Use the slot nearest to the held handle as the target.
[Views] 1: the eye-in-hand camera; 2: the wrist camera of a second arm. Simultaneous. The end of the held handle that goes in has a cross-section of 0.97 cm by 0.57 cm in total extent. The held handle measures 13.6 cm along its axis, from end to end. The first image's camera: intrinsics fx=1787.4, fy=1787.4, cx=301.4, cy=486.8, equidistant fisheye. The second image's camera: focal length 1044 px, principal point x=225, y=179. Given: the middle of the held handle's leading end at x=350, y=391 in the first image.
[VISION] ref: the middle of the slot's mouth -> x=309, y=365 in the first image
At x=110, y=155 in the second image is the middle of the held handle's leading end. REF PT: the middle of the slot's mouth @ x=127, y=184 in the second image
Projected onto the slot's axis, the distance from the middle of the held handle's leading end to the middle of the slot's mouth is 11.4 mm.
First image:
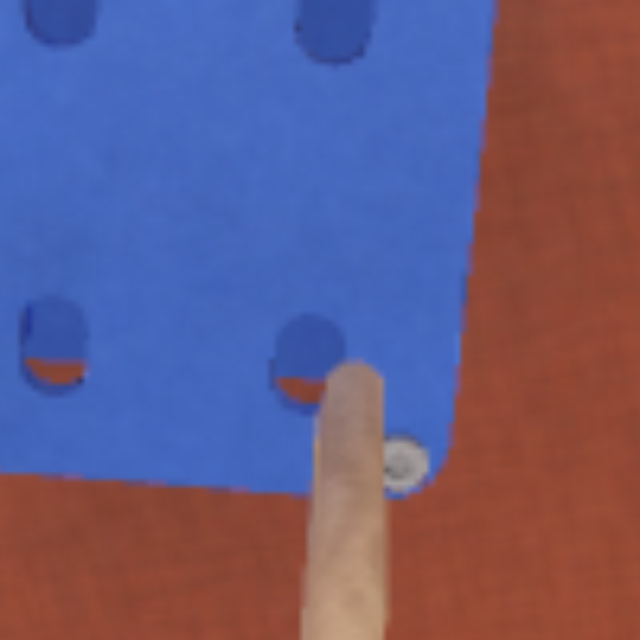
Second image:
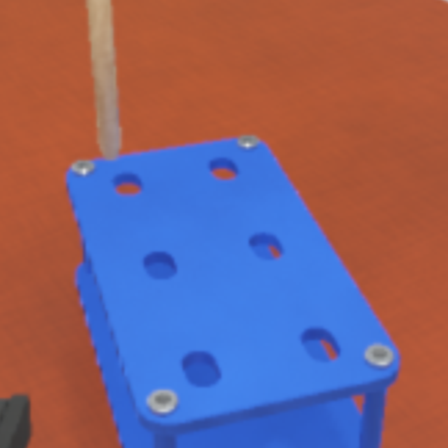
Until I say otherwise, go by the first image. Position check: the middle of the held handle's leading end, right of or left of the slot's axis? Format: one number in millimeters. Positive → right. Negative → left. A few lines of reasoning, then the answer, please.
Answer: Leading end at x=350, y=391, slot at x=309, y=365
Gap along the axis ≈ 11.4 mm
Pushed straight in, it lands at x=351, y=351
Its miss has a component of 41.9 px right
Scale that way ≈ 9.35 px/mm
Offset = 41.9 / 9.35 = 4.5 mm
=> 4.5

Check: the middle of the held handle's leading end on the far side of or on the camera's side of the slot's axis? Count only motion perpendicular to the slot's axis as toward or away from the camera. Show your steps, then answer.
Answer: The first image: leading end at x=350, y=391, slot at x=309, y=365
The second image: leading end at x=110, y=155, slot at x=127, y=184
Let g be the gap along the axis, d the offset away from the first image's camera, and s the offset to the right in the first image
s ≈ 4.5 mm
In the first image it looks 2.2 mm out along the axis: 0.36 g + 0.93 d - 0.03 s = 2.2
In the second image it looks 8.1 mm out along the axis: 0.84 g + 0.53 d - 0.1 s = 8.1
Solving: g = 11.4 mm, d = -1.9 mm
=> Camera's side

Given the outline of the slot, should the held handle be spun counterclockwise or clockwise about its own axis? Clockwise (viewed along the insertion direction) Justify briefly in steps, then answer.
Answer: Across its leading end, its midline runs from x=333, y=387 to x=367, y=395
Matched to the slot, that would run from x=333, y=390 to x=367, y=392
So it's rolled about 10° clockwise
=> Counterclockwise

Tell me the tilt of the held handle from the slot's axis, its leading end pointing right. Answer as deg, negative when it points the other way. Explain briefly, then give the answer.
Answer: Leading end at x=350, y=391
30 mm back along its center line: x=346, y=522
If it were straight, that would be at x=345, y=523
The difference has a component of 0.3 px right
At about 11.67 px/mm, that's 0.3 / 11.67 = 0.0 mm
Its rear end leans asin(0.0 / 30) = 0° that way
=> 0
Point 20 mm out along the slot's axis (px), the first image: x=301, y=440
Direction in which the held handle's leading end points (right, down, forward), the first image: [0.04, -0.42, 0.90]
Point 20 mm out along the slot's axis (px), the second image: x=123, y=121
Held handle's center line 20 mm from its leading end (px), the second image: x=105, y=89
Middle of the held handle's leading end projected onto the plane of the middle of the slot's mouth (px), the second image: x=113, y=190
